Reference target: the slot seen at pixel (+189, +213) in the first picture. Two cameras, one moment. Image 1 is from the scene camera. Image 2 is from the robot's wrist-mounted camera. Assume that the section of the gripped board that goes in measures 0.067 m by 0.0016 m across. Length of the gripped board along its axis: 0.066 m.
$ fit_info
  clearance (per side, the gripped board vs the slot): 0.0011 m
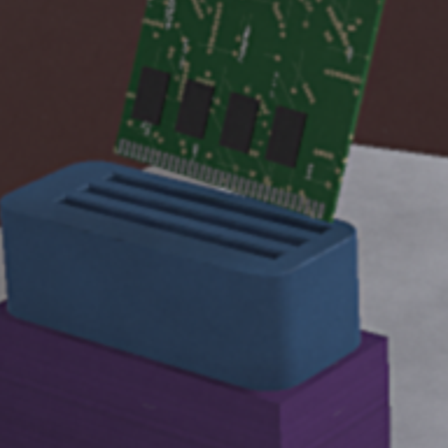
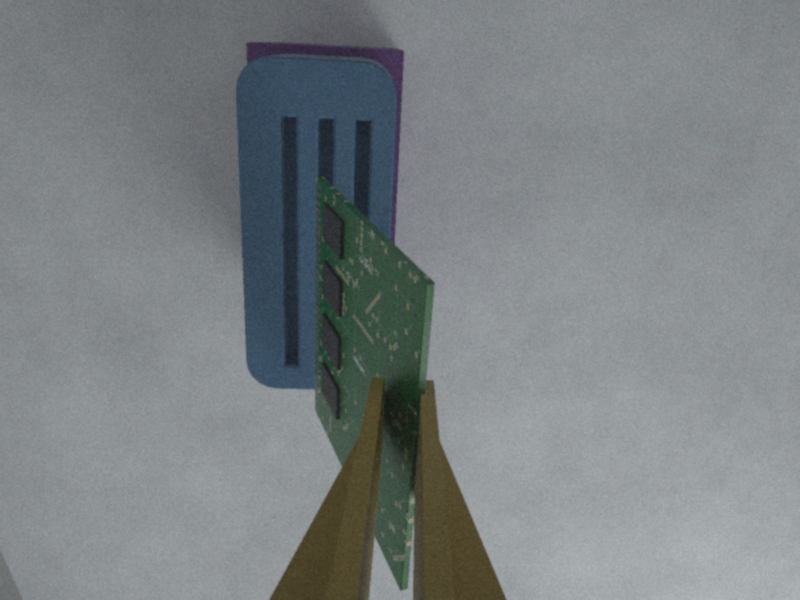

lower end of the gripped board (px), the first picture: [219, 186]
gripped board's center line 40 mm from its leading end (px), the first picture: [255, 27]
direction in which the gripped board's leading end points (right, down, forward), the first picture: [-0.22, 0.97, 0.07]
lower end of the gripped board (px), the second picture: [318, 302]
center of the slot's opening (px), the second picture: [324, 251]
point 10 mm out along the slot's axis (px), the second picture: [321, 263]
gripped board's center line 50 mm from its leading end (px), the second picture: [385, 407]
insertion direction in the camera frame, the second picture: [-0.03, -0.37, 0.93]
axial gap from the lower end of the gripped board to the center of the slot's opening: 9.7 mm
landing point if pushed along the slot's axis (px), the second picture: [321, 288]
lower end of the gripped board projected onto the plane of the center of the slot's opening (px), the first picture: [221, 223]

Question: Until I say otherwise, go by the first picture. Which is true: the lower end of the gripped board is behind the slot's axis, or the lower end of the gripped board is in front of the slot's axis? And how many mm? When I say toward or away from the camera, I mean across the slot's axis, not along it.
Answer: in front, 7.5 mm

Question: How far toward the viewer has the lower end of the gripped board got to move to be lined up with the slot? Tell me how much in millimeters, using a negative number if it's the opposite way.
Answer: -7.5

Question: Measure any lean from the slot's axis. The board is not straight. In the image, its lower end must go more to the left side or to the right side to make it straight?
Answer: right

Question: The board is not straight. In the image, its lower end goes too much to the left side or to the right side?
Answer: left

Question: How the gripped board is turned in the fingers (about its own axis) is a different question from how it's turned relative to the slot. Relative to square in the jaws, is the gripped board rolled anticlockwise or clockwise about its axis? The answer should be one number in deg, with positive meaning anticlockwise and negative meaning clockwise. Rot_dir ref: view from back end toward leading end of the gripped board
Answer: -1

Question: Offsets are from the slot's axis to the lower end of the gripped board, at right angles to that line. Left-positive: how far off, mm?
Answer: -7.7 mm

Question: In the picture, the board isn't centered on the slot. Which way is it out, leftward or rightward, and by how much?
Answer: Rightward, 7.7 mm

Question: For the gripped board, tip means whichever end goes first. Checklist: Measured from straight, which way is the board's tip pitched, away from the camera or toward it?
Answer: The tip is pitched 13° toward the camera.

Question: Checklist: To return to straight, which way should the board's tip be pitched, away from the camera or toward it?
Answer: The tip should be pitched 13° away from the camera.
